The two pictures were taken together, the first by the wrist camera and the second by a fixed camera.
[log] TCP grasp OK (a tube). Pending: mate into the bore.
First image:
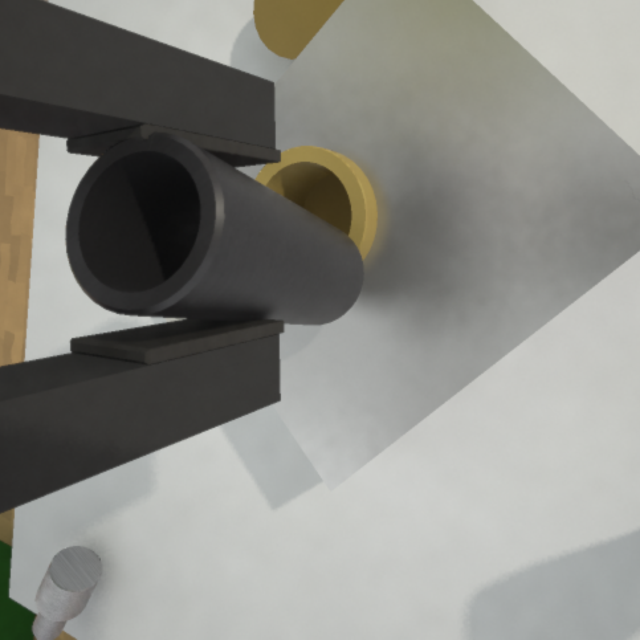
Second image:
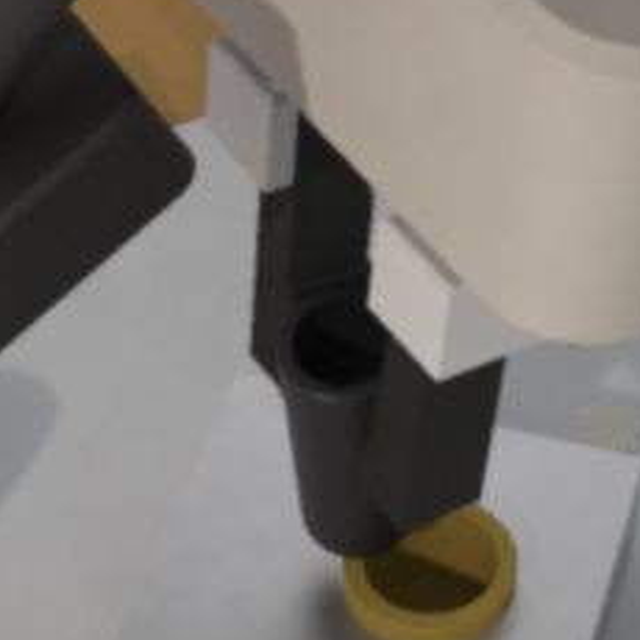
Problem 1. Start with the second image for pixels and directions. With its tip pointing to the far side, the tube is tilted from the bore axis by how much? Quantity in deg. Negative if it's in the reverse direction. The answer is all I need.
12.9

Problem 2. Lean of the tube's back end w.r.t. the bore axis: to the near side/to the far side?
Near side

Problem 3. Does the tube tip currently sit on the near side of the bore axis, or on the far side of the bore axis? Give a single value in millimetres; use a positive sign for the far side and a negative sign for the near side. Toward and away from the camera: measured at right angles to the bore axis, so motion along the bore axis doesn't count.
8.0

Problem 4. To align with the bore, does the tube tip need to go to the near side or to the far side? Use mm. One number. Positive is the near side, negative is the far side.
8.0

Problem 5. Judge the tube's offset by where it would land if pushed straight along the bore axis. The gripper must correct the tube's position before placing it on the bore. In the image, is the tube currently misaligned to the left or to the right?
To the left

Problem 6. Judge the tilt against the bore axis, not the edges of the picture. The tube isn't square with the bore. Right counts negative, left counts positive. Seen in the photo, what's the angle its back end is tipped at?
1.7°

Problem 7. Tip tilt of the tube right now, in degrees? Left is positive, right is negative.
-1.7°
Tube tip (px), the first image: [315, 274]
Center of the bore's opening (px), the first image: [302, 216]
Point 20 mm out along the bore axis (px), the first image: [260, 214]
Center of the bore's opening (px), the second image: [430, 559]
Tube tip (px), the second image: [359, 506]
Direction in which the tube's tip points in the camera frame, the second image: [0.03, 0.42, 0.90]
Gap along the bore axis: 9.0 mm
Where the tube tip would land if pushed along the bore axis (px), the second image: [359, 531]
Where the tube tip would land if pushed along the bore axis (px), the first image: [331, 271]

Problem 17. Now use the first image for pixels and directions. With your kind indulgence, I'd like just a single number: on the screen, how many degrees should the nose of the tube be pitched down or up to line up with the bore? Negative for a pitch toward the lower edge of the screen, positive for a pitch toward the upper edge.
+9.7°

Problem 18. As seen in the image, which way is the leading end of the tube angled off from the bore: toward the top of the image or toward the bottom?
bottom

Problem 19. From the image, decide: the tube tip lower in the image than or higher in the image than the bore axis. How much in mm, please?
15.4 mm lower

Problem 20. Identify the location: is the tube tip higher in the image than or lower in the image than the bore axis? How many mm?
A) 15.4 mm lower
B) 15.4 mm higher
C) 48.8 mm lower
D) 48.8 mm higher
A
